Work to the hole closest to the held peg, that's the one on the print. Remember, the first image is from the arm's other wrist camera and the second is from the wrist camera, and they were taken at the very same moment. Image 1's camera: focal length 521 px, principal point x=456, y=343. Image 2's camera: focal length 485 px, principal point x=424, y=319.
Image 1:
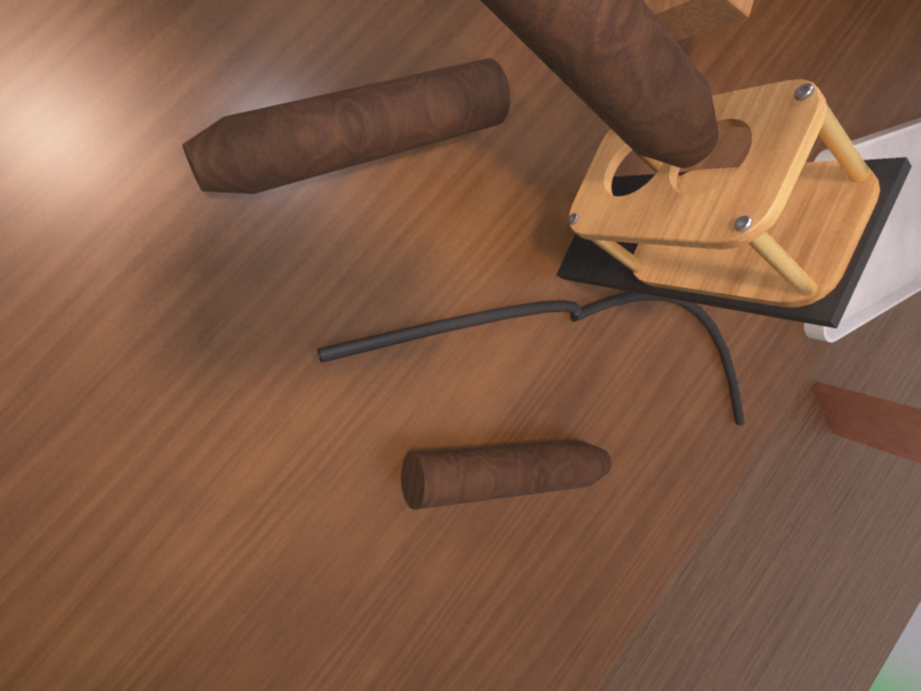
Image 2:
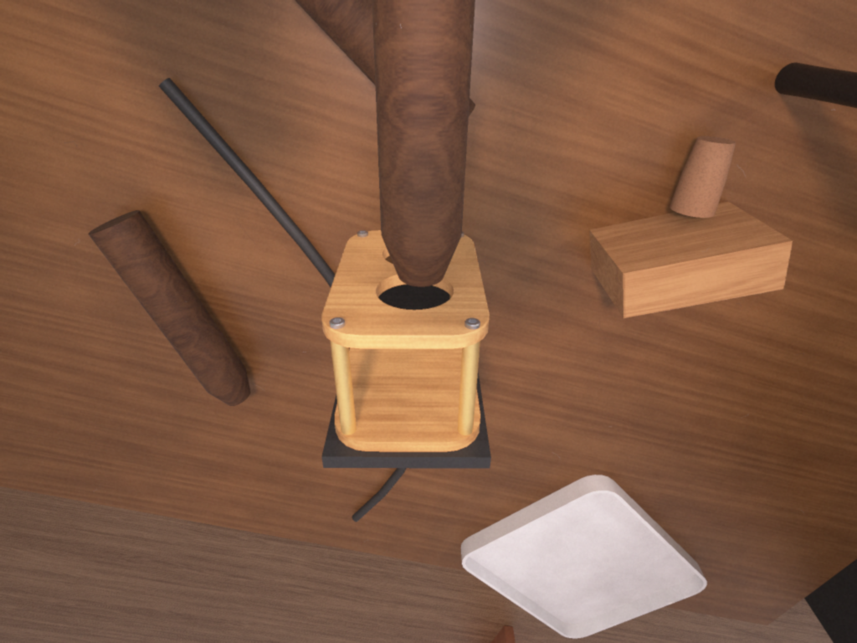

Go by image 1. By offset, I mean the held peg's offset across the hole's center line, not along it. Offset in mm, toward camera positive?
-4.1 mm
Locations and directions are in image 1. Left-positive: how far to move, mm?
-0.7 mm
